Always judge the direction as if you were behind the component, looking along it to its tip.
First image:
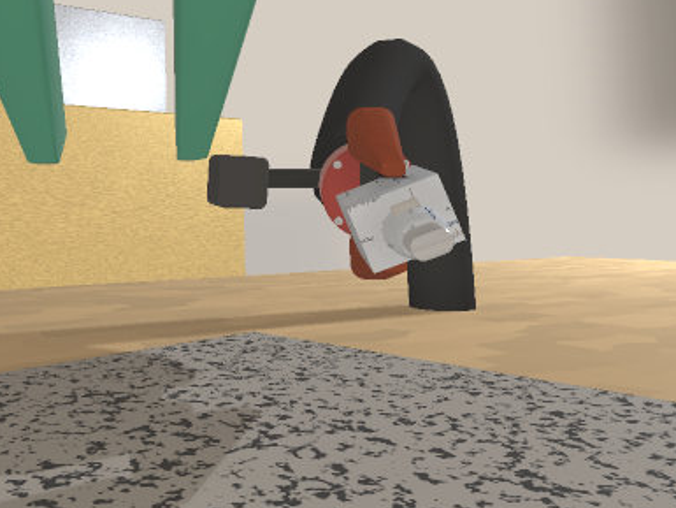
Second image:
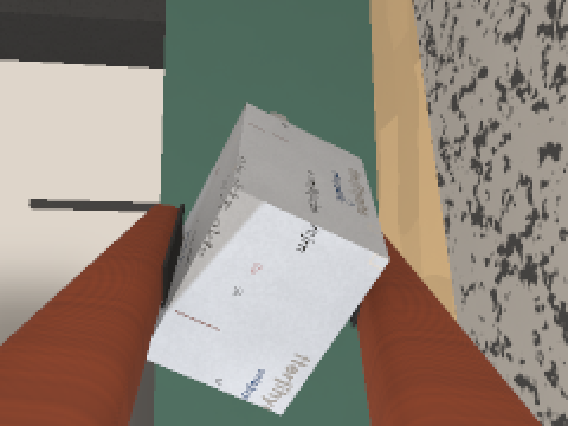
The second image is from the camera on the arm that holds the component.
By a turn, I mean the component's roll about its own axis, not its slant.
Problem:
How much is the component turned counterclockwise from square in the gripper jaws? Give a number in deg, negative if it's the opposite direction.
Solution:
-21
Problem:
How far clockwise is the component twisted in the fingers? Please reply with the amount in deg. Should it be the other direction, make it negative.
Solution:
21
